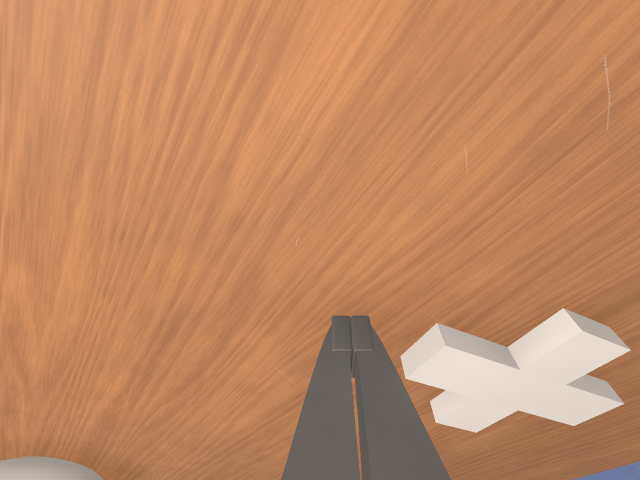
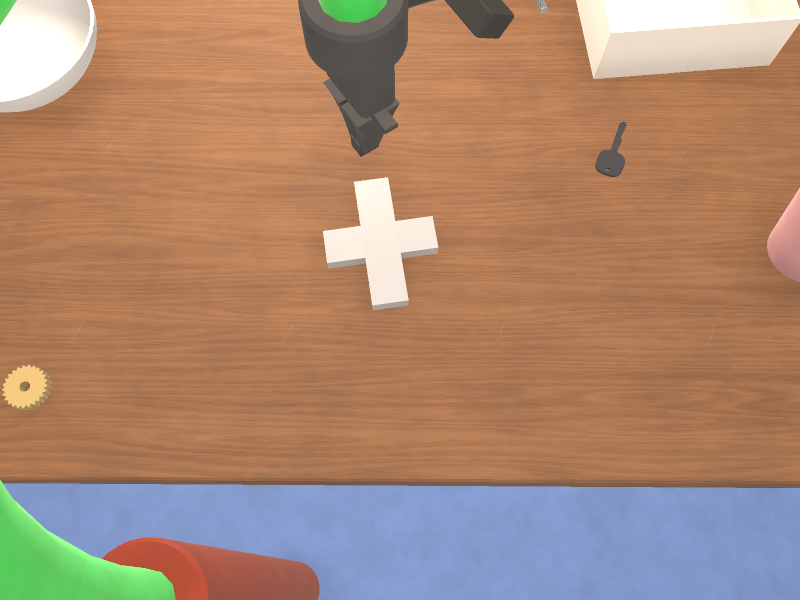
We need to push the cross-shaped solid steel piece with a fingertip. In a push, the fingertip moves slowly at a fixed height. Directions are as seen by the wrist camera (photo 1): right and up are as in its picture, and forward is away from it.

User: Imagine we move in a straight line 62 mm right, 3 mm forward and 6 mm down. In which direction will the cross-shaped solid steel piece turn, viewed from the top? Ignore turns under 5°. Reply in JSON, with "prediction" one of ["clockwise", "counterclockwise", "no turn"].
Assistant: {"prediction": "clockwise"}
